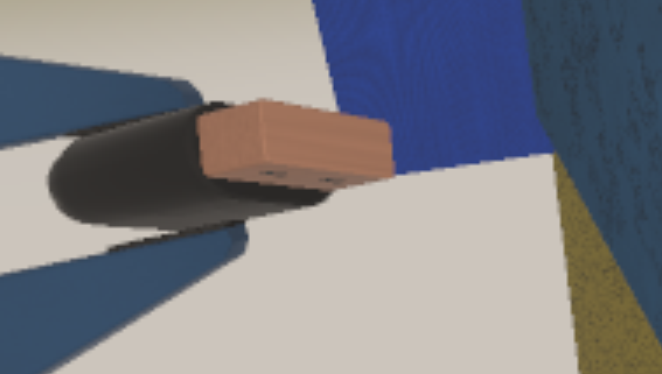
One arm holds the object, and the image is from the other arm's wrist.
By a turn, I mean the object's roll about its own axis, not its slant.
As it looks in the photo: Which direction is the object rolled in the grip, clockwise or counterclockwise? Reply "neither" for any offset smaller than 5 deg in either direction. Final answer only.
clockwise
